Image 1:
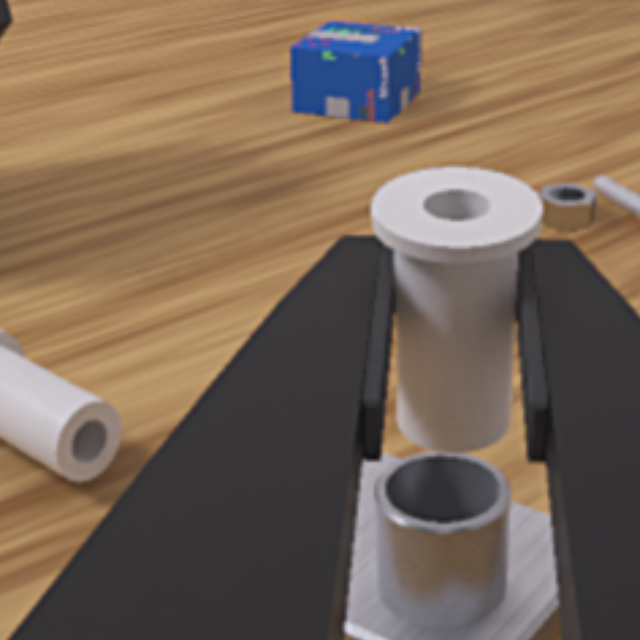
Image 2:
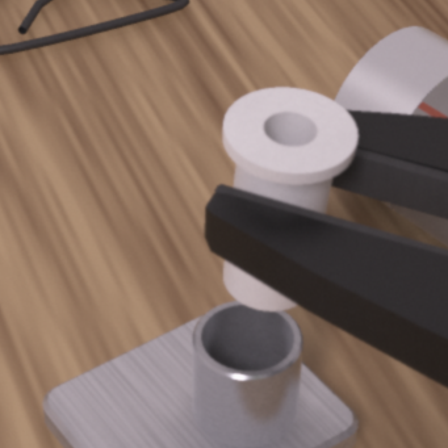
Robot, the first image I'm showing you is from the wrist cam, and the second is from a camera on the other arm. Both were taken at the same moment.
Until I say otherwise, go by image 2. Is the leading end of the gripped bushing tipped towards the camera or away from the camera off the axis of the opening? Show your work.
If it were straight, the gripped bushing would be seen about 47° from end-on
It's seen about 45° from end-on
Its tail end leans 47 - 45 = 2° towards the camera, so its leading end points away from the camera
Answer: away
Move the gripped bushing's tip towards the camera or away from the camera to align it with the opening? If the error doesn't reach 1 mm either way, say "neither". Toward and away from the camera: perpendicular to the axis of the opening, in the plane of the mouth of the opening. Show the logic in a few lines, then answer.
Image 2: leading end at (267, 278), opening at (247, 337)
Image 1: leading end at (454, 418), opening at (442, 488)
Let g be the gap along the axis, d the offset away from image 2's camera, and s the offset to the right in image 2
s ≈ 2.8 mm
In image 2 it looks 9.2 mm out along the axis: 0.7 g + 0.72 d - 0.01 s = 9.2
In image 1 it looks 1.3 mm across the axis (right is positive): 0.94 d + 0.33 s = 1.3
Solving: g = 12.8 mm, d = 0.4 mm
Answer: neither
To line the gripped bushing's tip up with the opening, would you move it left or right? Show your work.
Leading end at (267, 278), opening at (247, 337)
Gap along the axis ≈ 12.8 mm
Pushed straight in, it lands at (264, 336)
Its miss has a component of 17.3 px right
Scale that way ≈ 6.26 px/mm
Offset = 17.3 / 6.26 = 2.8 mm
Answer: left
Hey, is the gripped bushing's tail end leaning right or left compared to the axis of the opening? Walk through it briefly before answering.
Leading end at (267, 278)
20 mm back along its center line: (282, 181)
If it were straight, that would be at (272, 178)
The difference has a component of 10.0 px right
At about 6.97 px/mm, that's 10.0 / 6.97 = 1.4 mm
Its tail end leans asin(1.4 / 20) = 4° that way, so its leading end points left
Answer: right
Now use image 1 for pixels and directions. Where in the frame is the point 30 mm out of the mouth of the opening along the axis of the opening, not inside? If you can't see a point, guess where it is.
(445, 284)
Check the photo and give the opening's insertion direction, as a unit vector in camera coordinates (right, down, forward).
[-0.03, 0.96, 0.29]
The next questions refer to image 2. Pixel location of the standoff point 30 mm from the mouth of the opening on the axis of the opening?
(252, 193)
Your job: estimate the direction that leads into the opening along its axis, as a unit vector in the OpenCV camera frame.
[0.04, 0.73, 0.68]
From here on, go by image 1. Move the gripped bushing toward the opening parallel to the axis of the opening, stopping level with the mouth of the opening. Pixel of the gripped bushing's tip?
(452, 499)
